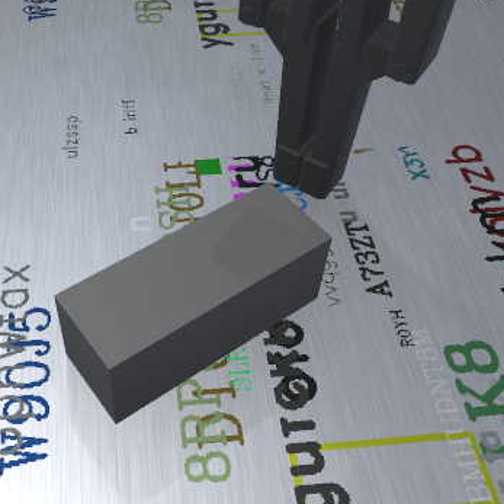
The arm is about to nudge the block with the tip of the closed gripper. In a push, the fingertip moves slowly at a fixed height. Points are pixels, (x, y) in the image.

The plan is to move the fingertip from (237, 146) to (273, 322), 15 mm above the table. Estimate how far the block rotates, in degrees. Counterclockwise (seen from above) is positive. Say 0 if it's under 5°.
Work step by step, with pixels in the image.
In the image, it goes mostly down.
The center of mass is at (196, 296).
The push's line passes right of the center of mass.
Pushing down, right of the center of mass, turns it clockwise.
Answer: -59
